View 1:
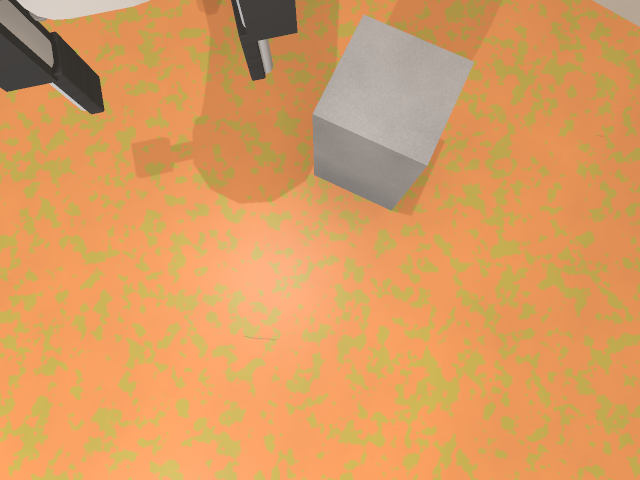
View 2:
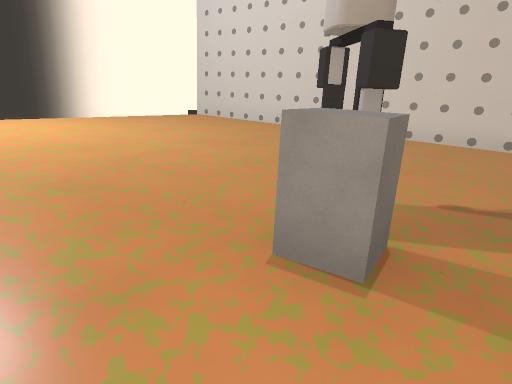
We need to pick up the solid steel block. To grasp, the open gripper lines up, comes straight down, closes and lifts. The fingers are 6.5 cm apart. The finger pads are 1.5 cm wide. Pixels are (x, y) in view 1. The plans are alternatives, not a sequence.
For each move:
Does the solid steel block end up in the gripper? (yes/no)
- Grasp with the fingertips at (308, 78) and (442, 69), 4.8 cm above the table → no
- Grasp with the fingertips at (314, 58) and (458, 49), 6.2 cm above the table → no
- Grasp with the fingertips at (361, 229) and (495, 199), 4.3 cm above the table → no
